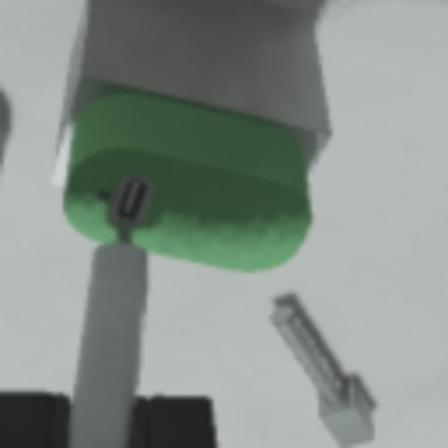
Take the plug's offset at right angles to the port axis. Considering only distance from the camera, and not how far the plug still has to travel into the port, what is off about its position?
It is too far from the camera
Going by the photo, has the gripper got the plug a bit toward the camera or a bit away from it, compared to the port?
A bit away from the camera, 3.8 mm.
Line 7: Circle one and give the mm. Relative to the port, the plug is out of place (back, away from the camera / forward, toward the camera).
Back, away from the camera, 3.8 mm
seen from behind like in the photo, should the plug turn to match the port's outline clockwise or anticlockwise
clockwise
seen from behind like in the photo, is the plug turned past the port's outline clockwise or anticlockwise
anticlockwise
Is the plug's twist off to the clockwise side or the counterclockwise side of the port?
counterclockwise
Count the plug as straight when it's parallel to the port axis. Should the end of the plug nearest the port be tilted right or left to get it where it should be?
left
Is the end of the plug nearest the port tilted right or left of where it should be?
right
